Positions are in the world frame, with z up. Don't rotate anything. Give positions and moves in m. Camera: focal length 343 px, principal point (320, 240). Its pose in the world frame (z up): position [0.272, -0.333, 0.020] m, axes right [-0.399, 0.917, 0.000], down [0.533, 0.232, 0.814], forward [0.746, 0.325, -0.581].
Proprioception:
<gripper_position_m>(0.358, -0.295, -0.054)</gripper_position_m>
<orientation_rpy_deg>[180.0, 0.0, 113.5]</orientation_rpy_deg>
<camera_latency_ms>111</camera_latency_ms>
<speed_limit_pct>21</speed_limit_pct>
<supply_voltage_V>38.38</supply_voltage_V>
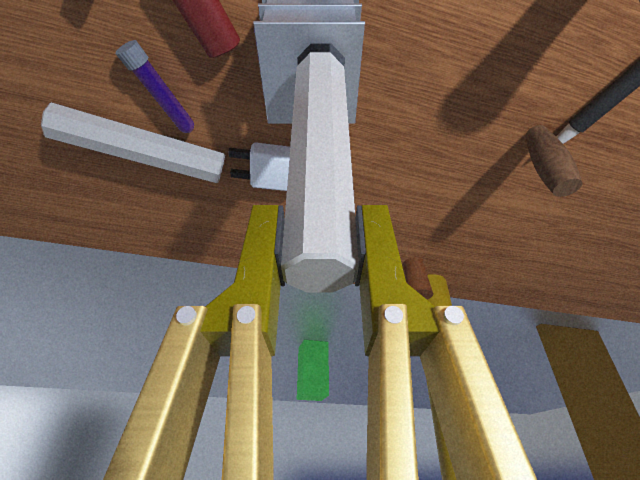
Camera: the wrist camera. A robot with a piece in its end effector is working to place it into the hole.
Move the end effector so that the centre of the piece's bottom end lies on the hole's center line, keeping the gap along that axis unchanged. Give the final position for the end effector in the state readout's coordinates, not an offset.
(0.358, -0.295, -0.054)
